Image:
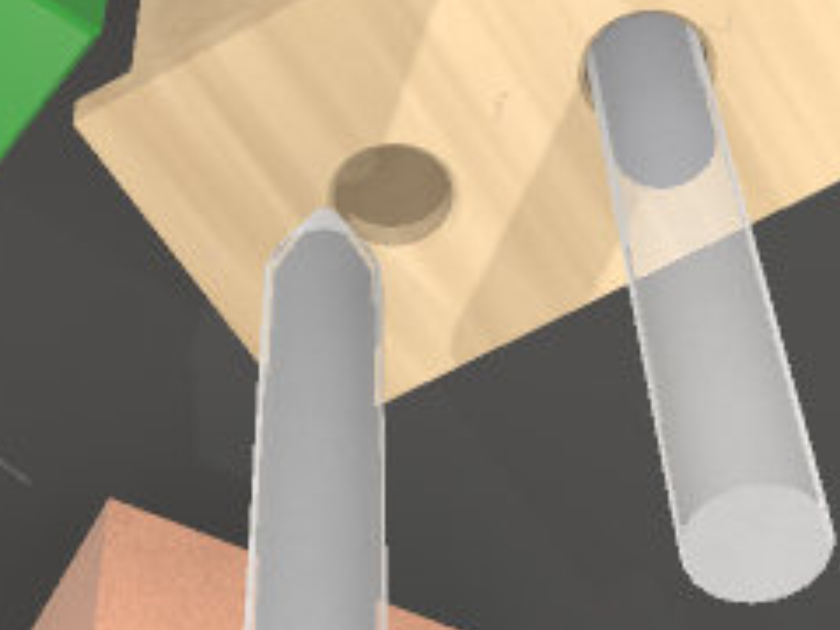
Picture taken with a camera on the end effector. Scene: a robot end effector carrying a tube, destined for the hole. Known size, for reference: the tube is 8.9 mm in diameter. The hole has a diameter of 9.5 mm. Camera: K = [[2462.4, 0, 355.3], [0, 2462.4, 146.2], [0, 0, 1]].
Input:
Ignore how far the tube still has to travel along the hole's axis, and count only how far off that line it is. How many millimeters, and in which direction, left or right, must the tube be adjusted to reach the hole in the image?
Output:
5 mm, right
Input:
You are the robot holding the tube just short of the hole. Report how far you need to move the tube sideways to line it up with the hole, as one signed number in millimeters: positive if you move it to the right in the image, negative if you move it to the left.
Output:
+5 mm
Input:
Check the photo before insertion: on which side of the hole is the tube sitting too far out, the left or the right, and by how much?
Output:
The left, 5 mm
